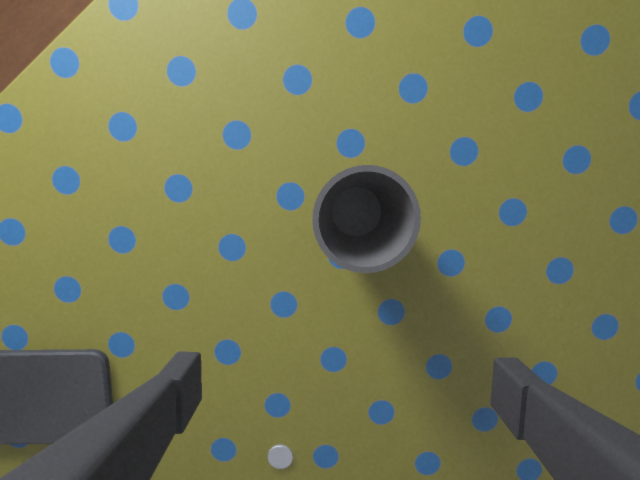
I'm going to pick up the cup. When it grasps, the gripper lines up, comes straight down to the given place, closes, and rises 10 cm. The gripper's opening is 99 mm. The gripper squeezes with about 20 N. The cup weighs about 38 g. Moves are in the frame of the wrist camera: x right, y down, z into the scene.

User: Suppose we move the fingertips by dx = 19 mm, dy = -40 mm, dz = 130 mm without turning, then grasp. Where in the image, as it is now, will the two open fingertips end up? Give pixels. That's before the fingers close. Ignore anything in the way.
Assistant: (287, 249) and (437, 252)

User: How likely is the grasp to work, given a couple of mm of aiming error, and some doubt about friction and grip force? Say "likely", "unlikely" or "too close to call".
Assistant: too close to call

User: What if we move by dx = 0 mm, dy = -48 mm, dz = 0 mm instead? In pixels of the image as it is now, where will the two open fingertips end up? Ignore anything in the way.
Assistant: (201, 237) and (491, 242)

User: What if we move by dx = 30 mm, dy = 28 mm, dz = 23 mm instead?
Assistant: (293, 427) and (541, 431)

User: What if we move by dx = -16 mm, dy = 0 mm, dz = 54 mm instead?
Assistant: (202, 338) and (410, 342)

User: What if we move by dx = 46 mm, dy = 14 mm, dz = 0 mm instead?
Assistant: (335, 417) and (625, 422)
